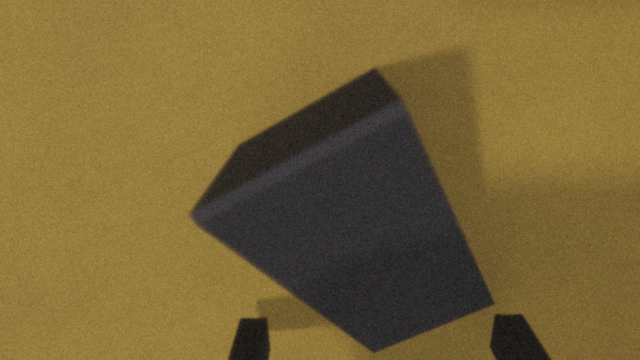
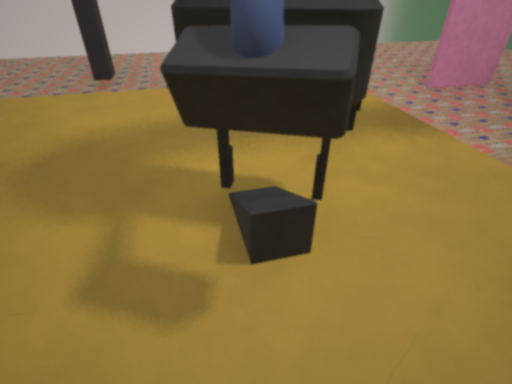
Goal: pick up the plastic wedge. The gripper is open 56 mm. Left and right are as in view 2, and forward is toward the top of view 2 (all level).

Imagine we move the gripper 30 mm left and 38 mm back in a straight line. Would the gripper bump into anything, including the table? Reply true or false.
true
